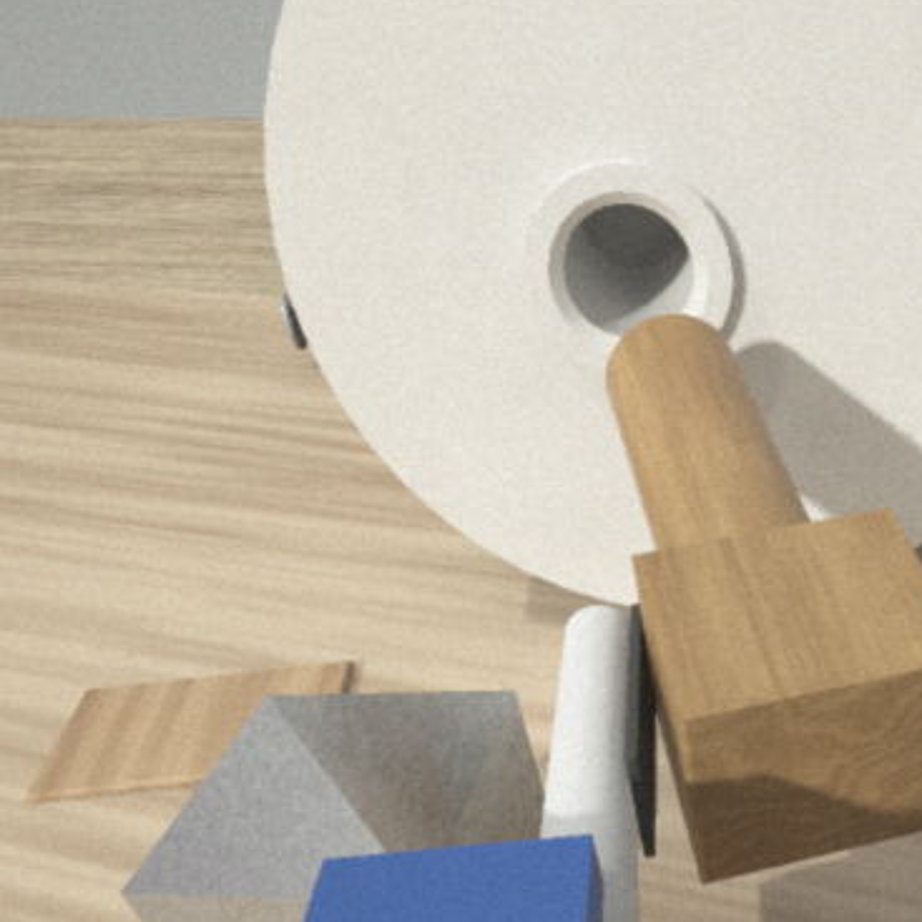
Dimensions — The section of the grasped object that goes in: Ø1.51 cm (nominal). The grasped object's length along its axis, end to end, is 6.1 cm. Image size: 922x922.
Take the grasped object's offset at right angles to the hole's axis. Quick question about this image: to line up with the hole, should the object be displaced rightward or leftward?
It should be displaced leftward.

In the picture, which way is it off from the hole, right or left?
right

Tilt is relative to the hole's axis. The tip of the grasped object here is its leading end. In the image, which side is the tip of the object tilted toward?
Left

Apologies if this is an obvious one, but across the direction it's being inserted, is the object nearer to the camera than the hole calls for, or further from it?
further

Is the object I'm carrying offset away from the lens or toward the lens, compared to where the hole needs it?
It's offset away from the lens.

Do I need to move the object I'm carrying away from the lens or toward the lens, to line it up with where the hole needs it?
I need to move it toward the lens.

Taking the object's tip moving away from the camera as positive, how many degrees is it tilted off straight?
-7°

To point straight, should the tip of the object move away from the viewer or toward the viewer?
away
